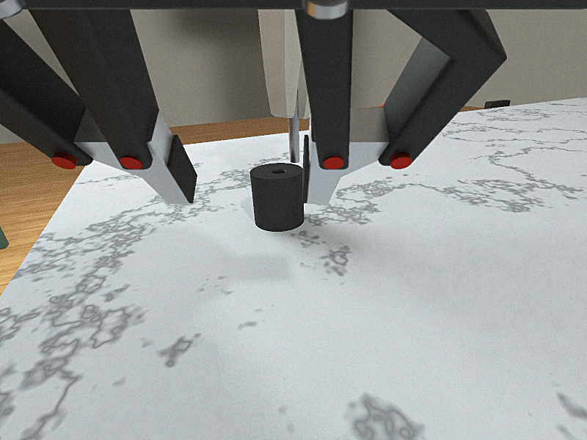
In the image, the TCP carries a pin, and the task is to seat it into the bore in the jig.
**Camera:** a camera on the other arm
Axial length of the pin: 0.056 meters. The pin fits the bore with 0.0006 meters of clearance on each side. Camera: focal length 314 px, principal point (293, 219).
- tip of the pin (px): (294, 161)
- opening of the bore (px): (279, 171)
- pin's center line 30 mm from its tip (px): (293, 119)
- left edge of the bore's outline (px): (272, 171)
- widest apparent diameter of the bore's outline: 13 px
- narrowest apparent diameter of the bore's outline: 4 px
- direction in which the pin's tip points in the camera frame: [0.03, 0.89, 0.45]
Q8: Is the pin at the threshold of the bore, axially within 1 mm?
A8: yes
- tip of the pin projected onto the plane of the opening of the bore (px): (294, 162)
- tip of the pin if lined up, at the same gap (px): (279, 171)
